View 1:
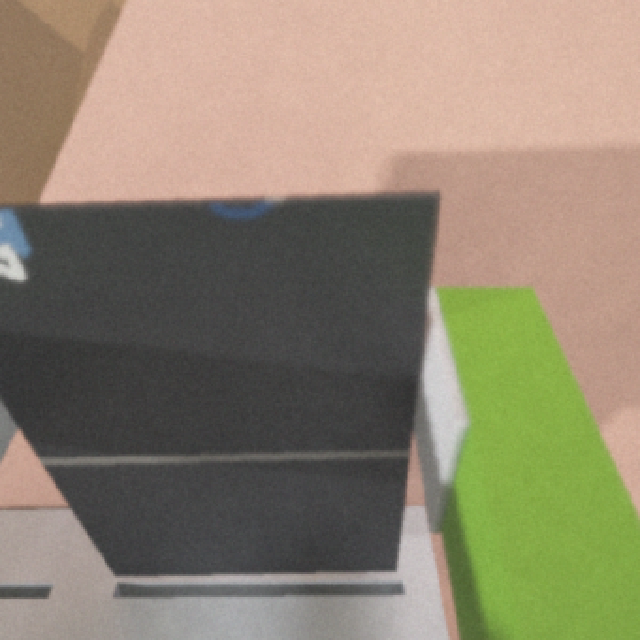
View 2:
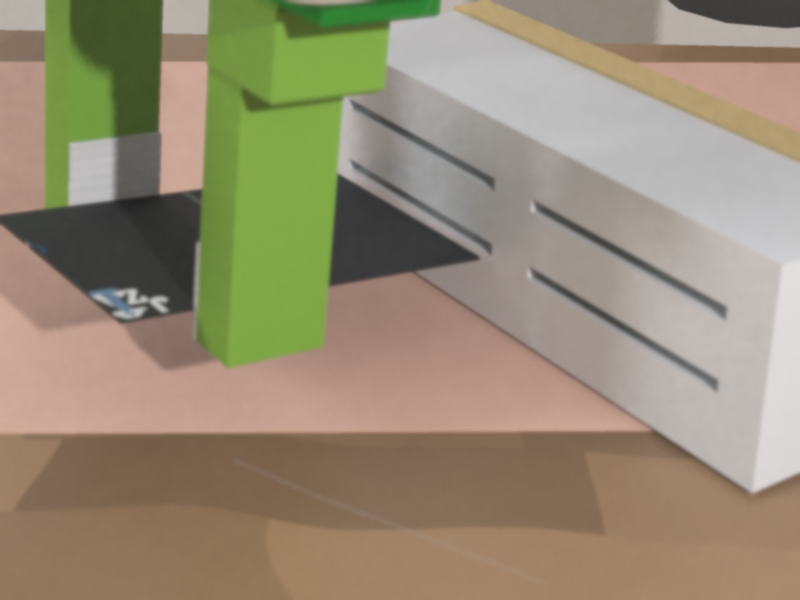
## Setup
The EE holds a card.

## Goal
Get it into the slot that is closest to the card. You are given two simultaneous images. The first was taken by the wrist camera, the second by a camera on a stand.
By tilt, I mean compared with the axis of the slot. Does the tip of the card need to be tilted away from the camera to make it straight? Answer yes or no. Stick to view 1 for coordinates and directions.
no
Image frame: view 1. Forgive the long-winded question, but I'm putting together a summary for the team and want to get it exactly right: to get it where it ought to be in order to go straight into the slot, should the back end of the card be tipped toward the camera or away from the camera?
Away
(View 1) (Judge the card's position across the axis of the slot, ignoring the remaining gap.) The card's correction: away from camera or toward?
Toward the camera.
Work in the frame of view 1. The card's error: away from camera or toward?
Away from the camera.
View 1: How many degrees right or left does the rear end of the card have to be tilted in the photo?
4° right.
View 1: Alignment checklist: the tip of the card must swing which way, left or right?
left
